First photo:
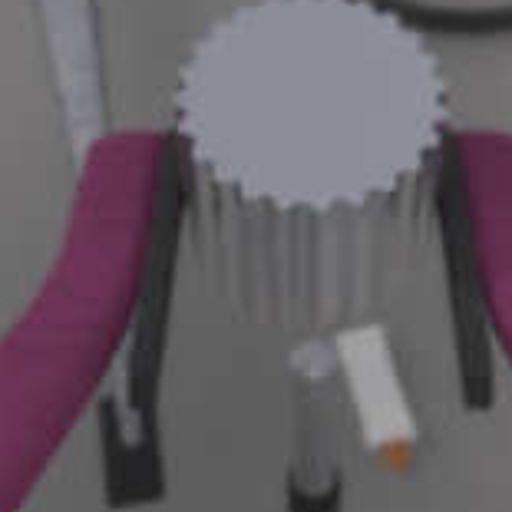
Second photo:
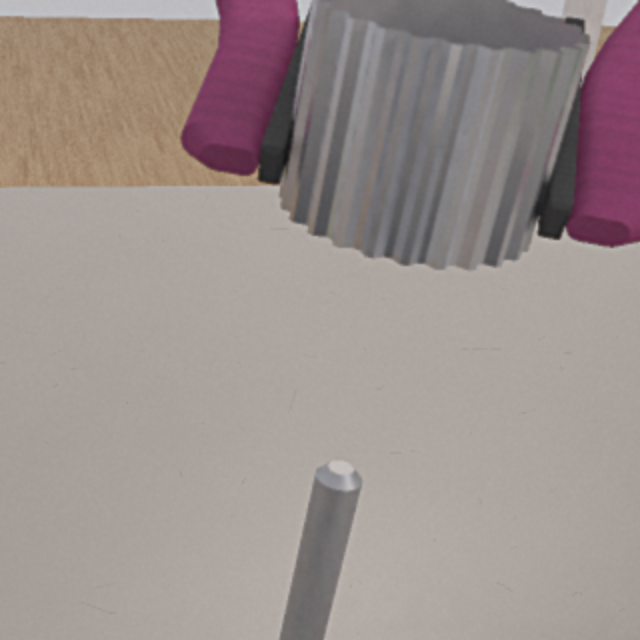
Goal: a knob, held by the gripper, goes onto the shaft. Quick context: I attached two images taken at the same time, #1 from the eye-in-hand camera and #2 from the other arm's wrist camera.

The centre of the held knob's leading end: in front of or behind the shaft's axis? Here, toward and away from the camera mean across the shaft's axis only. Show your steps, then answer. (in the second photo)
The second photo: leading end at (403, 217), shaft at (341, 467)
The first photo: leading end at (311, 215), shaft at (314, 350)
Let g be the gap along the axis, d the offset away from the second photo's camera, and s the offset to the right in the second photo
s ≈ 0.4 mm
In the second photo it looks 25.2 mm out along the axis: 0.85 g + 0.52 d = 25.2
In the first photo it looks 12.3 mm out along the axis: 0.48 g - 0.88 d + 0.01 s = 12.3
Solving: g = 28.6 mm, d = 1.6 mm
So: behind
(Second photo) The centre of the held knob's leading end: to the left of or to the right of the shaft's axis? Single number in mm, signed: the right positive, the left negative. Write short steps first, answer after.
Leading end at (403, 217), shaft at (341, 467)
Gap along the axis ≈ 28.6 mm
Pushed straight on, it lands at (346, 461)
Its miss has a component of 3.7 px to the right
Scale that way ≈ 9.09 px/mm
Offset = 3.7 / 9.09 = 0.4 mm
So: 0.4
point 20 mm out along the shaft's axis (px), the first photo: (315, 250)
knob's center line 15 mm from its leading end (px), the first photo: (311, 121)
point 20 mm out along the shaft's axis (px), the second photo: (379, 302)
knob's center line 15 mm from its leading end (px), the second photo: (440, 60)
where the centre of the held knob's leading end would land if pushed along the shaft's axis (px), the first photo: (310, 364)
